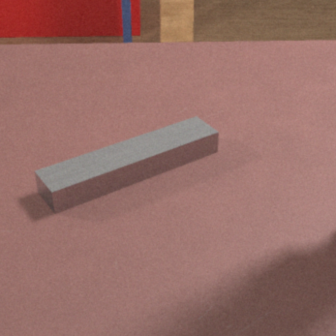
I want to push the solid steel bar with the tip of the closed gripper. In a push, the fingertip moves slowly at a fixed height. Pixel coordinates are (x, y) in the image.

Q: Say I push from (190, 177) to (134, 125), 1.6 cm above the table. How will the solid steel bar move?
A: It slides, and turns counterclockwise by about 45° (seen from above).
